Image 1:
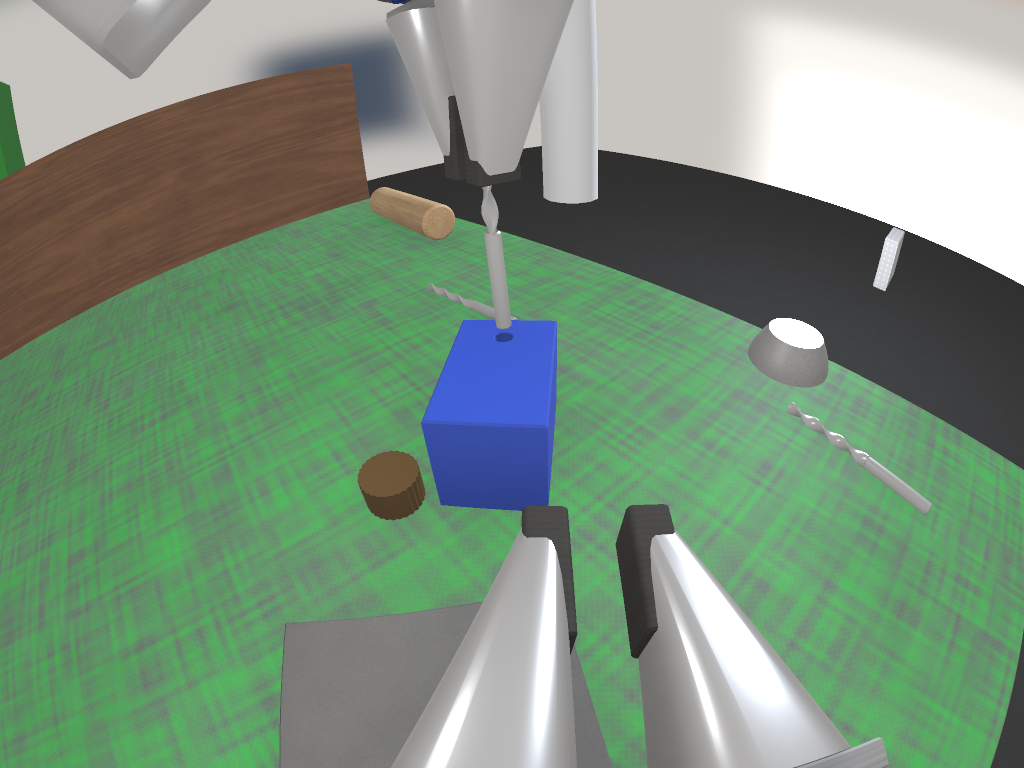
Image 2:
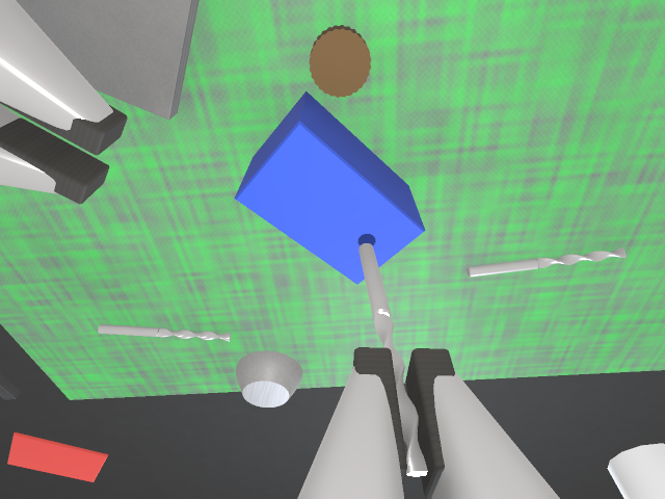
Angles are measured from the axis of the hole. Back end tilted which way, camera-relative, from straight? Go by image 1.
Away from the camera.

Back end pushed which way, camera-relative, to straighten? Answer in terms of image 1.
Toward the camera.

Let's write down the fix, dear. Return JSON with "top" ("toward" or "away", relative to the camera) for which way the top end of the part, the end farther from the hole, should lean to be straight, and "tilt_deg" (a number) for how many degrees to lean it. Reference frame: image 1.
{"top": "toward", "tilt_deg": 3}

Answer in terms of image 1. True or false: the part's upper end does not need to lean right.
false

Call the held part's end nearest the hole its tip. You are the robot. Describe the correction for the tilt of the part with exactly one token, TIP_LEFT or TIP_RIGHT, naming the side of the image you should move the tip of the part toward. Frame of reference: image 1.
TIP_LEFT
